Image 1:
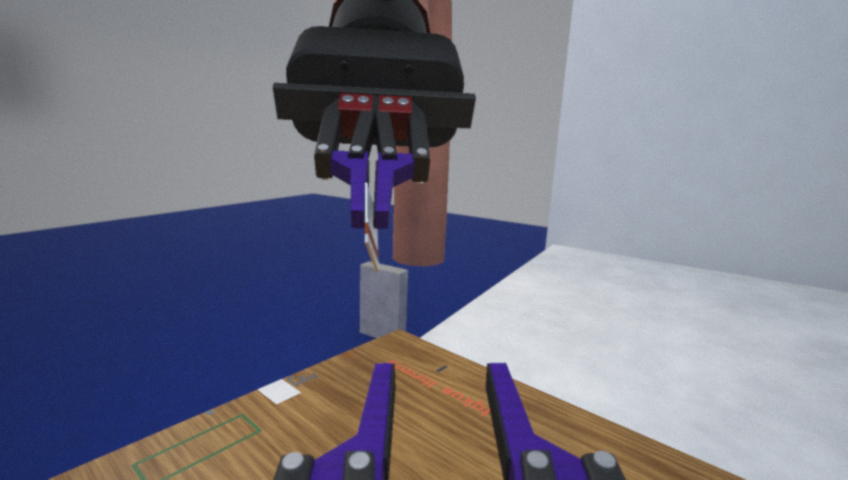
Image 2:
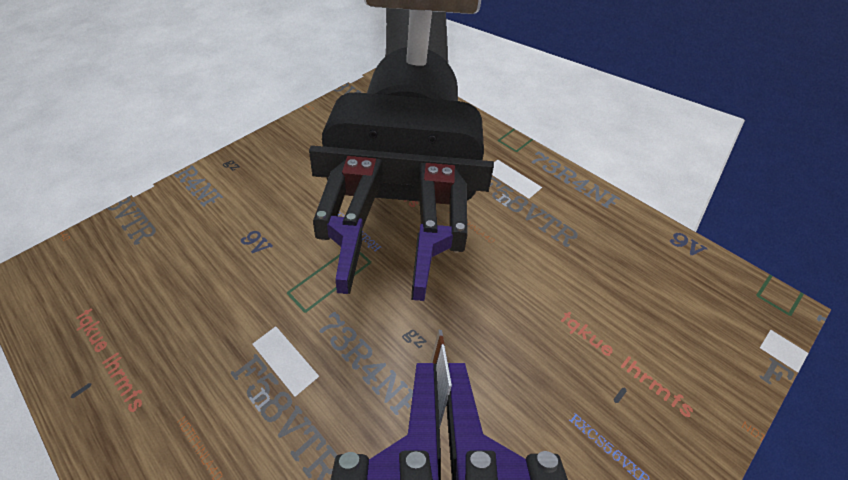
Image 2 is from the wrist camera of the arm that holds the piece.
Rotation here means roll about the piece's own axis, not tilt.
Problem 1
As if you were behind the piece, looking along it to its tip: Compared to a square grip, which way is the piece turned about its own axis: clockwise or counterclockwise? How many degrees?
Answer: clockwise, 13 degrees
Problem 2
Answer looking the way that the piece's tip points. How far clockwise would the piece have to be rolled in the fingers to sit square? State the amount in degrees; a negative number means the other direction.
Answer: -13
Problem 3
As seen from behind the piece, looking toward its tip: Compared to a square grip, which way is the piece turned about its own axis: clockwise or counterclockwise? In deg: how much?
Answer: clockwise, 13 degrees
